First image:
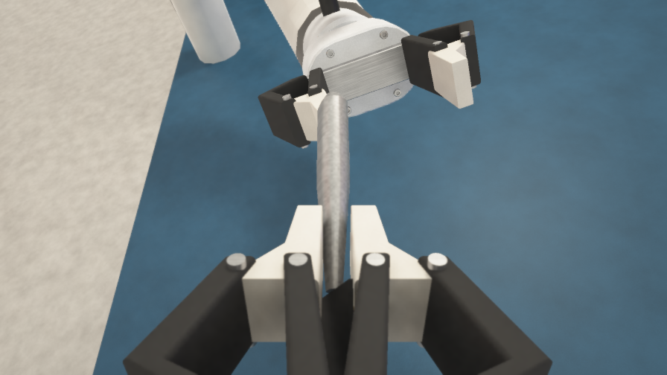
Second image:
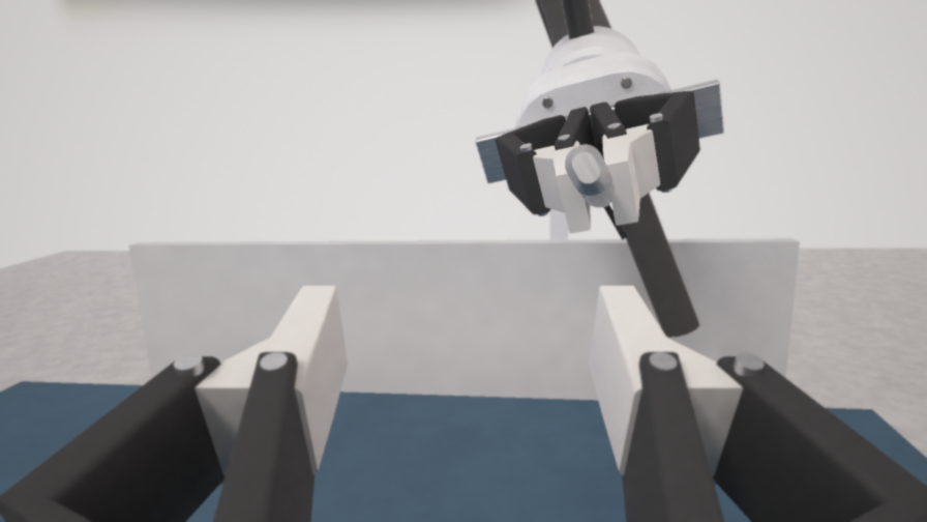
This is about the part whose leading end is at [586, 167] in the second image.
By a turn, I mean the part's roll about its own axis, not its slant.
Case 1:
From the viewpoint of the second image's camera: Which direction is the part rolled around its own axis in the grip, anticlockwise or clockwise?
anticlockwise
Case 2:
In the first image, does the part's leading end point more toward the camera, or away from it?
away
